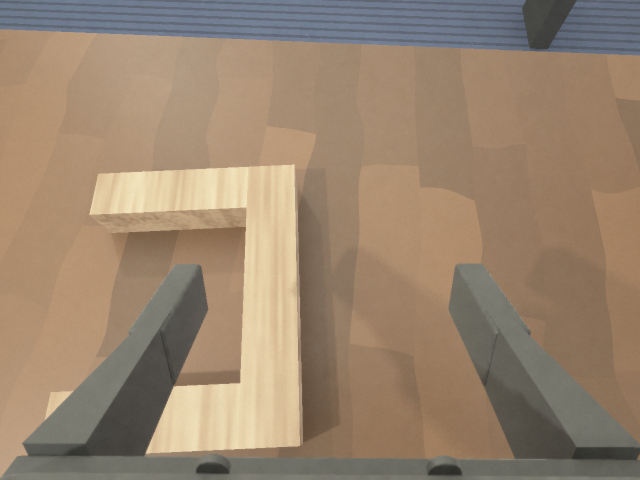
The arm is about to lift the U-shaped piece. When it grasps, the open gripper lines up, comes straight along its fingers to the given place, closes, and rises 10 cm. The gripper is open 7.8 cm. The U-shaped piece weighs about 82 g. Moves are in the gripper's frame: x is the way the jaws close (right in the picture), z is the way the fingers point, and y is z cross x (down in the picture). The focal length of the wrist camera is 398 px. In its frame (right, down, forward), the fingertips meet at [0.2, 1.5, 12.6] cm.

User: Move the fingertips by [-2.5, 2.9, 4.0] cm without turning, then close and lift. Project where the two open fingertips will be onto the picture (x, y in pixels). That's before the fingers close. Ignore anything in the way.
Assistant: [183, 293] and [359, 293]

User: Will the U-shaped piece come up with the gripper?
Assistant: Yes.
